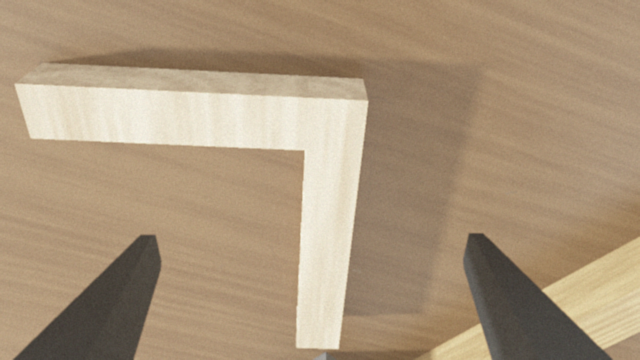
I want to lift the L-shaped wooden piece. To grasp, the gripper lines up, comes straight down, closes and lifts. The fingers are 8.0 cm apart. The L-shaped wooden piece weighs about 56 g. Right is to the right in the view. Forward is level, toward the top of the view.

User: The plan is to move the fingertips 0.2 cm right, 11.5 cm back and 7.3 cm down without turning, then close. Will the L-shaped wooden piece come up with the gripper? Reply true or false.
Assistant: true

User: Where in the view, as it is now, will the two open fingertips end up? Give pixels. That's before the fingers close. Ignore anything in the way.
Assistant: (240, 324) and (396, 323)

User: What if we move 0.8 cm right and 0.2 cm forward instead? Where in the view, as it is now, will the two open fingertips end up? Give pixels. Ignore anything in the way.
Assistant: (189, 242) and (497, 241)

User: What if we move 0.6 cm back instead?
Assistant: (162, 265) and (461, 264)

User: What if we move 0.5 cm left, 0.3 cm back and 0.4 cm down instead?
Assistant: (146, 246) and (443, 245)
